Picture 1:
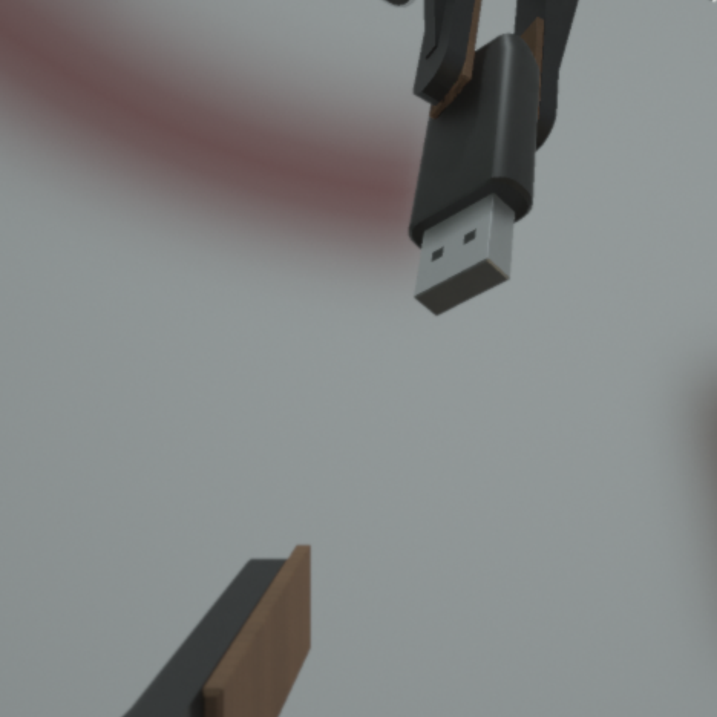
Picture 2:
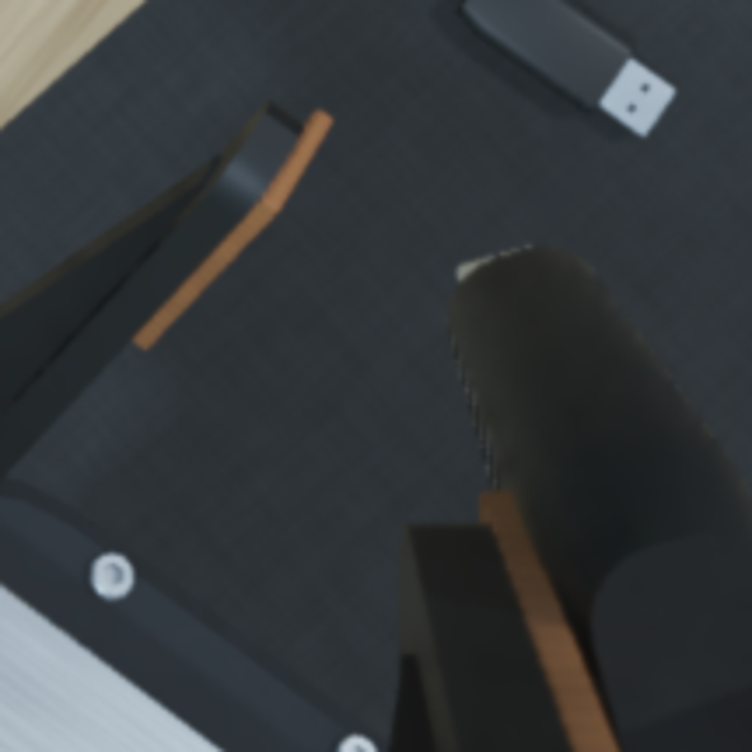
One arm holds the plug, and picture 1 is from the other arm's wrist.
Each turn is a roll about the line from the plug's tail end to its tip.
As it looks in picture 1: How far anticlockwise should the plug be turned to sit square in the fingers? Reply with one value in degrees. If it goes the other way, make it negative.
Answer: 16
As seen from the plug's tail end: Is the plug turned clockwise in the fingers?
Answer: No
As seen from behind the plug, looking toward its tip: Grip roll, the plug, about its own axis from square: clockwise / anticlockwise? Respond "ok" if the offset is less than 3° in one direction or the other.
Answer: Anticlockwise
